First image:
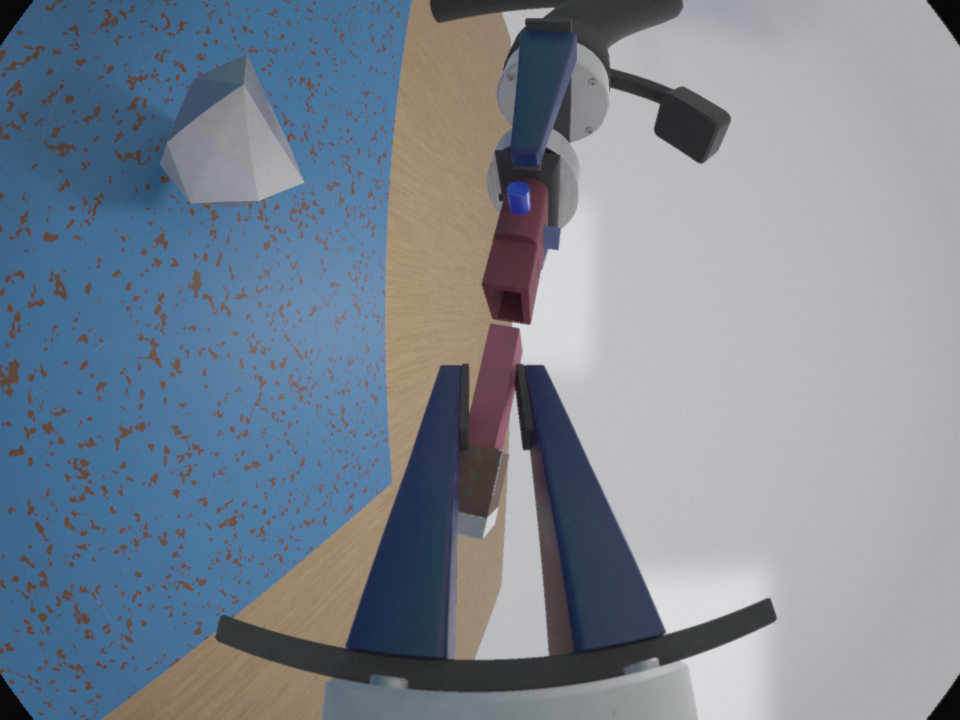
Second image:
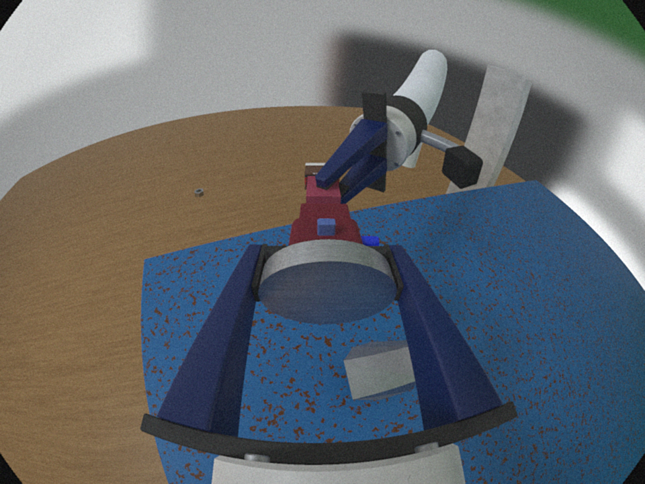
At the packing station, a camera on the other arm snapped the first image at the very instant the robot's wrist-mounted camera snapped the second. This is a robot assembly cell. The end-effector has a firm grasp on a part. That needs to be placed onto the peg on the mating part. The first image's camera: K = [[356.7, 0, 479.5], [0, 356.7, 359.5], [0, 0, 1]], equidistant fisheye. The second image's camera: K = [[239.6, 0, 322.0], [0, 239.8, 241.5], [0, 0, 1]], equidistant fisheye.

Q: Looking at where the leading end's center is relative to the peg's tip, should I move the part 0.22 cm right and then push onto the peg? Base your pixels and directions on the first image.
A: Yes. It's already straight, so go ahead.
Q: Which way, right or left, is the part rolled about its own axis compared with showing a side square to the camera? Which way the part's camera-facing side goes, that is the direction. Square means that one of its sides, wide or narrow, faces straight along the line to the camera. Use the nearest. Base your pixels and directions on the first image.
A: Left
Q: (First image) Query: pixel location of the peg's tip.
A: (507, 338)
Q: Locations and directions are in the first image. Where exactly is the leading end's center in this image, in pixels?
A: (508, 306)
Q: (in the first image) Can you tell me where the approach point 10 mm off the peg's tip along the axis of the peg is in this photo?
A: (513, 312)
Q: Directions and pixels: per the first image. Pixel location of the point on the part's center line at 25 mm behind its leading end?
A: (520, 249)
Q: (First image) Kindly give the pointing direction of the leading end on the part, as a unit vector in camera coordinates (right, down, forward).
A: [-0.22, 0.94, -0.26]
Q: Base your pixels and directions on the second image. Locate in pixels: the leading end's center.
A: (324, 214)
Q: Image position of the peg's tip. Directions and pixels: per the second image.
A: (323, 202)
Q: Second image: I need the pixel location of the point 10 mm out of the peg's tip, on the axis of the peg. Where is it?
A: (323, 209)
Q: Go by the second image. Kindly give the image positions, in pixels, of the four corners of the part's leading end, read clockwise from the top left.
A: (300, 203), (347, 203), (346, 225), (301, 224)
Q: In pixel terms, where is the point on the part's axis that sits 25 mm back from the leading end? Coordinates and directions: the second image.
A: (325, 237)
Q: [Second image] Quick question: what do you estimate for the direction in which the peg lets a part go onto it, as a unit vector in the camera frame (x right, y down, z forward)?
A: [-0.02, -0.60, 0.80]
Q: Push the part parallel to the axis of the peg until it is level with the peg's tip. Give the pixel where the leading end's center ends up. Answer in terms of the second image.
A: (323, 205)
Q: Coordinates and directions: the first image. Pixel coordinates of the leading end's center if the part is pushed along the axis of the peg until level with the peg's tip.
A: (501, 337)
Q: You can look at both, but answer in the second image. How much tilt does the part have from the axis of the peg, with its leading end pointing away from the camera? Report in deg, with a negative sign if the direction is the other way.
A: 0
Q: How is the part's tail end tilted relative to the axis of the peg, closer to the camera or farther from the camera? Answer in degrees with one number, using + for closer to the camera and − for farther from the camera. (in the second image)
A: 0
